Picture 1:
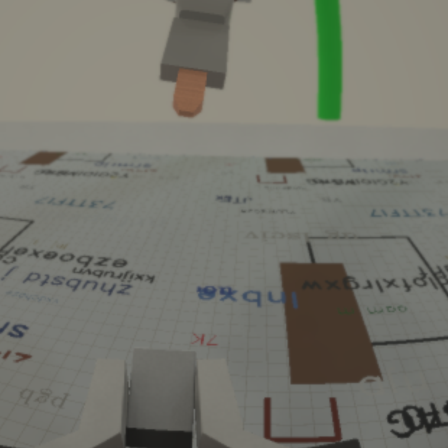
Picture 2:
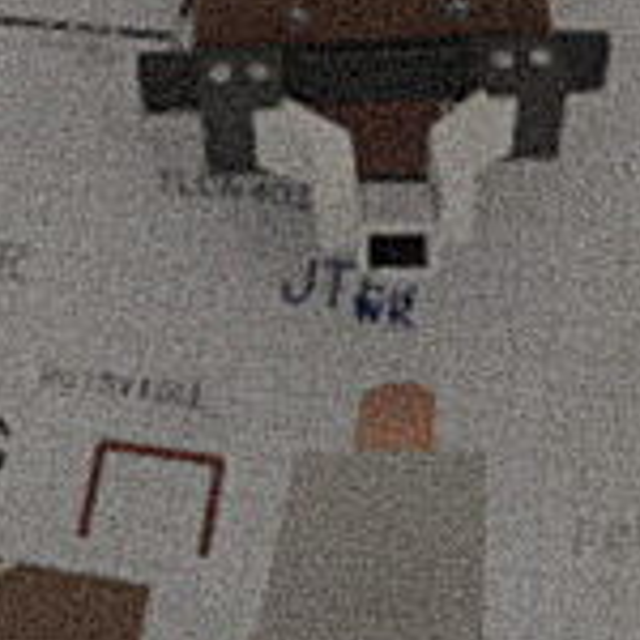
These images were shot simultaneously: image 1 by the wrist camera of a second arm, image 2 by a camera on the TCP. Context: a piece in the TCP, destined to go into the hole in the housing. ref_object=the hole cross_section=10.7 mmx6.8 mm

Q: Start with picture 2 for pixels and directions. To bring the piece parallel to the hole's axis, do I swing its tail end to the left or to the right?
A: right
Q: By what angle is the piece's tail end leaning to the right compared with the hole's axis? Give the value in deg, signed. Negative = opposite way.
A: -6
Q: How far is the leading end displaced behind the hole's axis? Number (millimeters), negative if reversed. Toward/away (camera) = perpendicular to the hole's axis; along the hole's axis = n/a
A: -13.9
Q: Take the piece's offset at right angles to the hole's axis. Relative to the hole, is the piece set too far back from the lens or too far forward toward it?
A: Too far forward toward the lens, 13.9 mm.
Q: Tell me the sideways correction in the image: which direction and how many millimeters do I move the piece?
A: Right, 1.2 mm
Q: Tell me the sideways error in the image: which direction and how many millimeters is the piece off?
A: Left, 1.2 mm
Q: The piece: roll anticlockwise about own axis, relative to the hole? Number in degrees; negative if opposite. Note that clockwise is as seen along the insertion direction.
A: 4
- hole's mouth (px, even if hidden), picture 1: [165, 353]
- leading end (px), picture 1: [185, 114]
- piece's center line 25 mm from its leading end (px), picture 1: [194, 65]
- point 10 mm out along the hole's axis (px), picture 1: [167, 316]
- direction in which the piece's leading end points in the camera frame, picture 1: [-0.16, 0.73, -0.66]
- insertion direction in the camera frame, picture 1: [-0.07, 0.74, -0.67]
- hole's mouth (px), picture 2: [397, 251]
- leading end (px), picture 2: [401, 390]
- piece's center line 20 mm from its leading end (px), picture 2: [391, 482]
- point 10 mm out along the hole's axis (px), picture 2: [400, 276]
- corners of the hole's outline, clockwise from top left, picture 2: [369, 234], [426, 234], [425, 267], [368, 267]
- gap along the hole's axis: 68.7 mm
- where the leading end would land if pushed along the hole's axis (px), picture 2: [384, 183]
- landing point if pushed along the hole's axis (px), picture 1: [175, 340]
